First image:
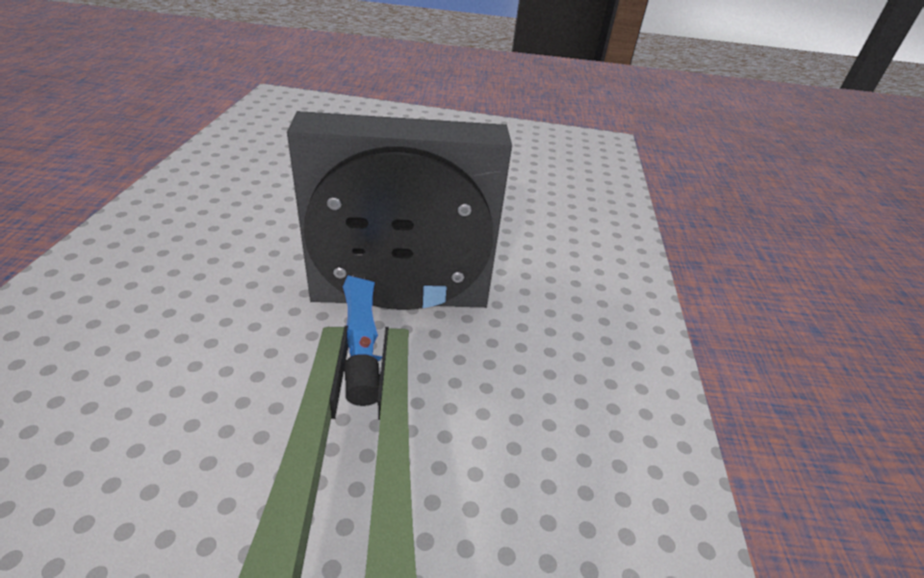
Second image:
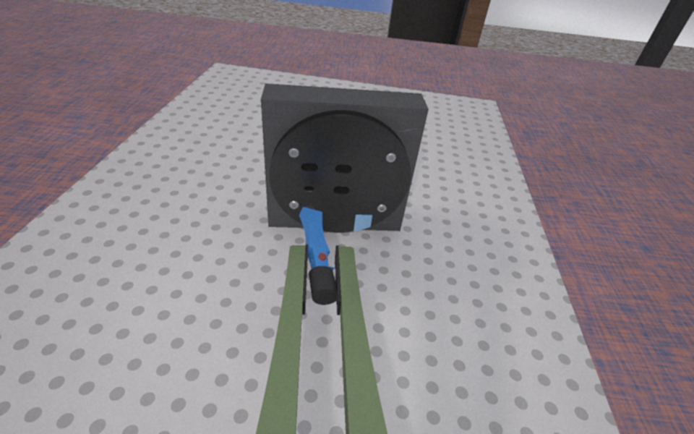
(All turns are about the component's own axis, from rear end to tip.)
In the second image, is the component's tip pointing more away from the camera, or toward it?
away

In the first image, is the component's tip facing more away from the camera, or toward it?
away

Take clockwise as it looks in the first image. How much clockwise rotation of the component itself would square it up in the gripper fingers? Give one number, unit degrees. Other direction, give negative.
-21

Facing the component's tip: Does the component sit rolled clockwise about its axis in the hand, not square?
no
